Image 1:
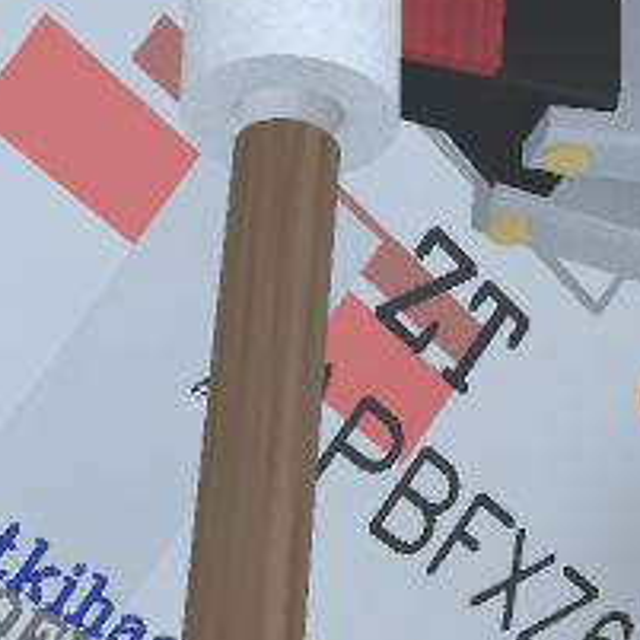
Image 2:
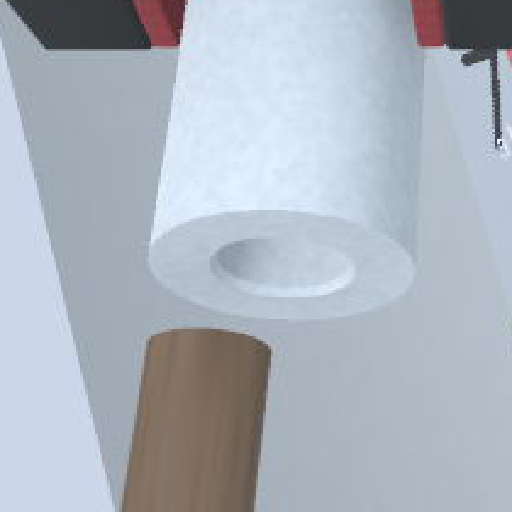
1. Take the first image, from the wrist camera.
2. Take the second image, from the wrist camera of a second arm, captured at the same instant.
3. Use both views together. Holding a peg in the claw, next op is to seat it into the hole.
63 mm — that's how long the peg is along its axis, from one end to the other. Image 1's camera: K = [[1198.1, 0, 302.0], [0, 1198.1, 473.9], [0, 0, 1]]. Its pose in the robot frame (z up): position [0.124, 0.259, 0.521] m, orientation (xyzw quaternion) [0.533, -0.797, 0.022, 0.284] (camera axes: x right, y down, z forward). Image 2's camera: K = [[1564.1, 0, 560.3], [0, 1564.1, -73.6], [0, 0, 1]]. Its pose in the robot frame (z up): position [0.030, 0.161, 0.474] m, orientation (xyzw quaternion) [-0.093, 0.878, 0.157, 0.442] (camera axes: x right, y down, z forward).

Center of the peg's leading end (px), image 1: [287, 150]
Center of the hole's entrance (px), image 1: [288, 123]
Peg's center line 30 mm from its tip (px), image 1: [250, 554]
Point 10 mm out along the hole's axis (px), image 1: [283, 241]
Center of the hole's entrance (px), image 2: [282, 268]
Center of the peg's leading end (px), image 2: [209, 349]
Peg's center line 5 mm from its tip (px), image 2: [198, 430]
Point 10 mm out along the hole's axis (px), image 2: [267, 424]
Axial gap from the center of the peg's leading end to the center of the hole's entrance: 5.0 mm
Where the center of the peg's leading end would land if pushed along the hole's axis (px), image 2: [218, 274]
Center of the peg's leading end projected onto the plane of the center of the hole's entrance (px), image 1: [289, 89]
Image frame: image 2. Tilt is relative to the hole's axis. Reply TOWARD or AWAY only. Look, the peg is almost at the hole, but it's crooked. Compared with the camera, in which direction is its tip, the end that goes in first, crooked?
TOWARD
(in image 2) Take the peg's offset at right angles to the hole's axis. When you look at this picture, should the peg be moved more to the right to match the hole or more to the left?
right
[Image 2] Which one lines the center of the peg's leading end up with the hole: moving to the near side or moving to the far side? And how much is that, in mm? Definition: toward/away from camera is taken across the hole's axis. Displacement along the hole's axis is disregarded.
Near side, 1.6 mm
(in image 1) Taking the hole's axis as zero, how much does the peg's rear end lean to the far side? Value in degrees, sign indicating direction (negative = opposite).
-1
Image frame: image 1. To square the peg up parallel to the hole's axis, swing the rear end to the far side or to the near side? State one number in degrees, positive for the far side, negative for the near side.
1
